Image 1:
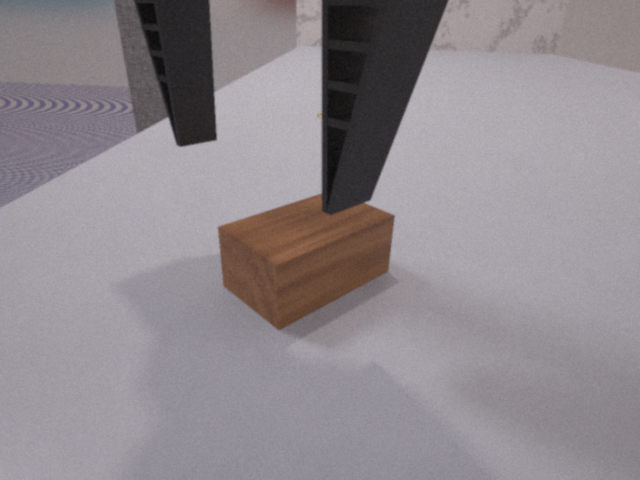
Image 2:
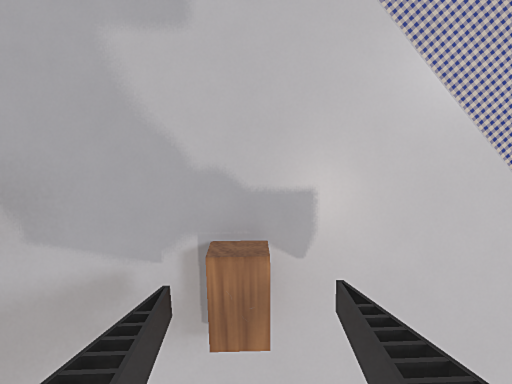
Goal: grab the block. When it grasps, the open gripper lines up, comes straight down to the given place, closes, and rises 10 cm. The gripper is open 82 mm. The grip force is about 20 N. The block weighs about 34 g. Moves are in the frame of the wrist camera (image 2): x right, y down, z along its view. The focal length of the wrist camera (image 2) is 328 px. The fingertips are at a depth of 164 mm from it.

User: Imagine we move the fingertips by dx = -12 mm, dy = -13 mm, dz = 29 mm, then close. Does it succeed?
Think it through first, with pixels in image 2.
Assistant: Open fingertips: (163, 262) and (303, 258)
Their height above the table: 18 mm
Way in: clear.
The fingers overlap it by 8 mm from their tips.
Width at the pads: 36 mm
Once gripped, the pads press on it head-on.
Weight: about 34 g
Center of mass: (239, 294), 25 mm horizontally from the middle of where it's gripped
The pads can hold that.
Answer: Yes

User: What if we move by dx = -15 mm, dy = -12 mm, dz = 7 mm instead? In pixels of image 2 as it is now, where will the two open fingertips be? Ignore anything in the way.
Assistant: (145, 272) and (303, 267)

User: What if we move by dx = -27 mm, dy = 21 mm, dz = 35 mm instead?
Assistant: (140, 317) and (276, 312)
